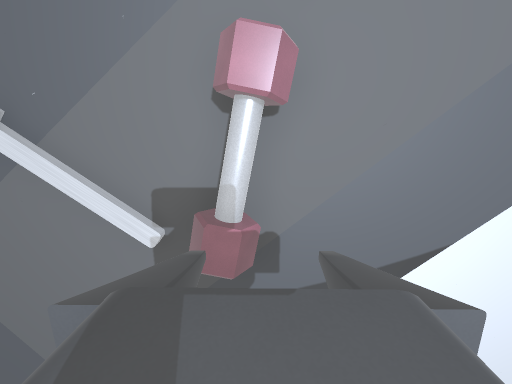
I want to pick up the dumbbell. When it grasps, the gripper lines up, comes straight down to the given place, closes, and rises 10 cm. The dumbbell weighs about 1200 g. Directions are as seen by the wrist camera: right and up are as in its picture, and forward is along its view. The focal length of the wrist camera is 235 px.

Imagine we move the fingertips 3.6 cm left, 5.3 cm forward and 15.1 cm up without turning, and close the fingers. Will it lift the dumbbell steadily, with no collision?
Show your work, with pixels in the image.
Open fingertips: (172, 32) and (250, 31)
Their height above the table: 2.7 cm
Way in: a finger hits the dumbbell at (249, 20).
Answer: No
